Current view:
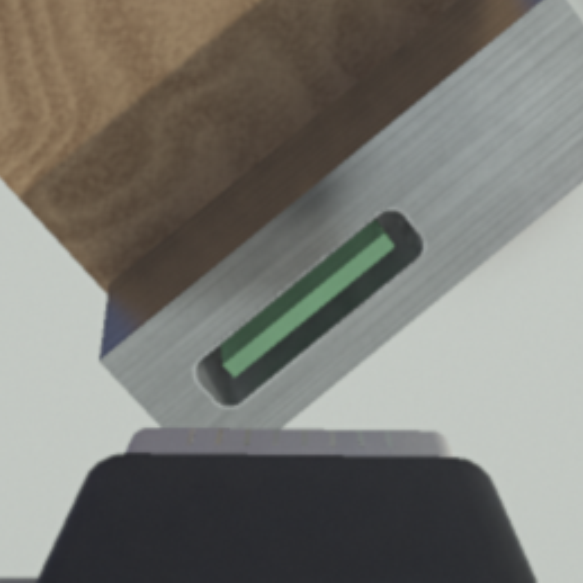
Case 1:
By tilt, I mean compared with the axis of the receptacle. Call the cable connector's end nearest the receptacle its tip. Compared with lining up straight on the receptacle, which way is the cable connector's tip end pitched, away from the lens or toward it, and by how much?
Away from the lens, 10.4°

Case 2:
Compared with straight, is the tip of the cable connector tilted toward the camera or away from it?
The tip is tilted 10.4° away from the camera.

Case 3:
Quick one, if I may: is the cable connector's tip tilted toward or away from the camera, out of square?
Away

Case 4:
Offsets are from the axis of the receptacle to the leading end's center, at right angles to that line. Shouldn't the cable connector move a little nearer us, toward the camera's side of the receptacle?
Yes

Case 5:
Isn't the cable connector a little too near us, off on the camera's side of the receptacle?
No

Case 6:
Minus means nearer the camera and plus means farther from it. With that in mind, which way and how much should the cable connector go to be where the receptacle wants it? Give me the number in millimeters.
-4 mm

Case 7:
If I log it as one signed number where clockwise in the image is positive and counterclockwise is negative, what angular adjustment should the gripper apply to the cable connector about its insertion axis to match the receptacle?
-39.7°

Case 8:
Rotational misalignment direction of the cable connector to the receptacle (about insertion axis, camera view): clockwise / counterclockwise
clockwise

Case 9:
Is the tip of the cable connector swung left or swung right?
It's swung right.

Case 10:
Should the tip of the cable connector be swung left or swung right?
It should be swung left.

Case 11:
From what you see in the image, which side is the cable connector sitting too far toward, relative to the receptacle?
The left

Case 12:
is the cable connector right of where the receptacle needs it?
no
